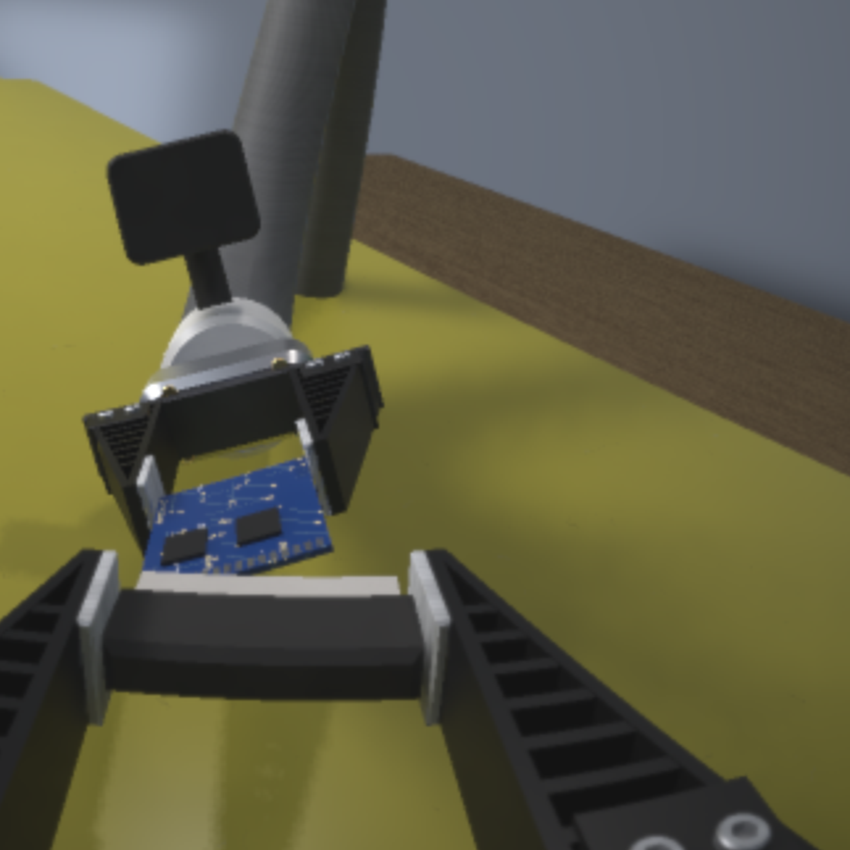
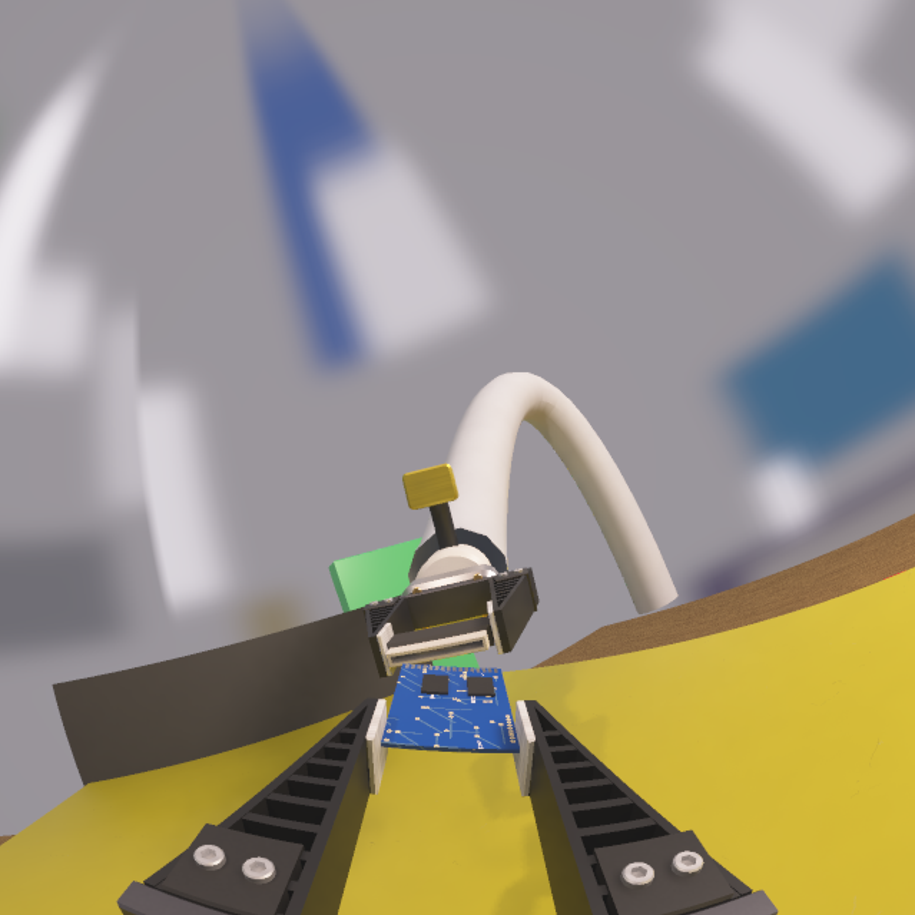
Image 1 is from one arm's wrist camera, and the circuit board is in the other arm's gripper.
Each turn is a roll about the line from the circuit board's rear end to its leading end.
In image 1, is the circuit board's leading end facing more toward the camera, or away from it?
Toward

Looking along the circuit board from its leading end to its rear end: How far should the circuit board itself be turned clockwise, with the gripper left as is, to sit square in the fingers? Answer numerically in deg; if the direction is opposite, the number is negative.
3
